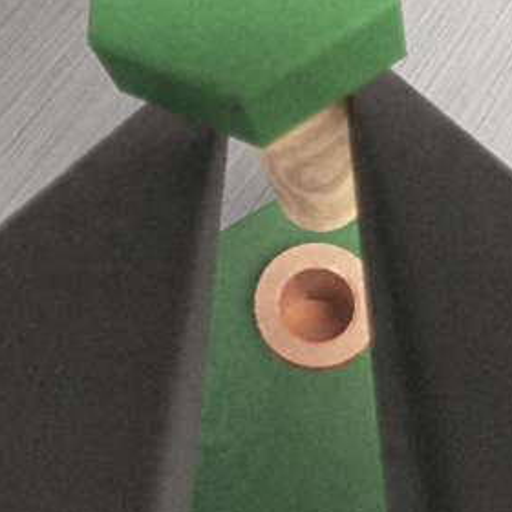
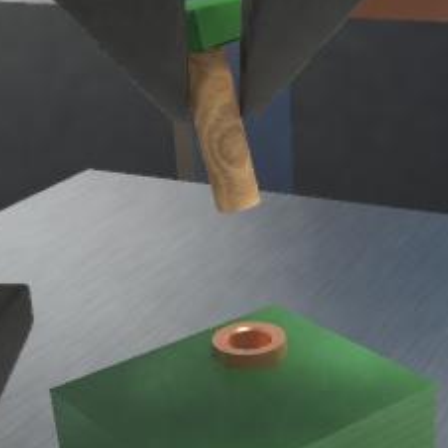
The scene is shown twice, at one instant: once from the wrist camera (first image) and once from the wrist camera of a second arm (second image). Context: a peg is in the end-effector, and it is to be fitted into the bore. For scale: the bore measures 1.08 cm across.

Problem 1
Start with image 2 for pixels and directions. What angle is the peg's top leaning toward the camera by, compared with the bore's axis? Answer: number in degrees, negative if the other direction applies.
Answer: -3
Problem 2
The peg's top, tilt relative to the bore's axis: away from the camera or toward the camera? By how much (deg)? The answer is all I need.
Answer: away, 3 degrees
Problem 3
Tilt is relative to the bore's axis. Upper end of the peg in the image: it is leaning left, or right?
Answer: left
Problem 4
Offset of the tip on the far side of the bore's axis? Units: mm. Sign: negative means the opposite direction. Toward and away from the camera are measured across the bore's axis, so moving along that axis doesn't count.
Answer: +5
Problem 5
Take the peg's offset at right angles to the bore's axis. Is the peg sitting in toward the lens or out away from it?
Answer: out
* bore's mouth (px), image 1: (317, 303)
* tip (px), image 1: (322, 188)
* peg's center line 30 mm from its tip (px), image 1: (274, 51)
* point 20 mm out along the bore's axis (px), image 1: (321, 263)
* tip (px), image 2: (238, 204)
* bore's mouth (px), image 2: (249, 337)
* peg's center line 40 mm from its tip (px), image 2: (195, 29)
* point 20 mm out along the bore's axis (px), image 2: (244, 260)
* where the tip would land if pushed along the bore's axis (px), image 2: (246, 328)
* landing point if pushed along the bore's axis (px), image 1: (315, 266)
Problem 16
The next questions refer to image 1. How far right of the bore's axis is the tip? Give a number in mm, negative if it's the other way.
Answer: -1
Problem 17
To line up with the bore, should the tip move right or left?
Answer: right
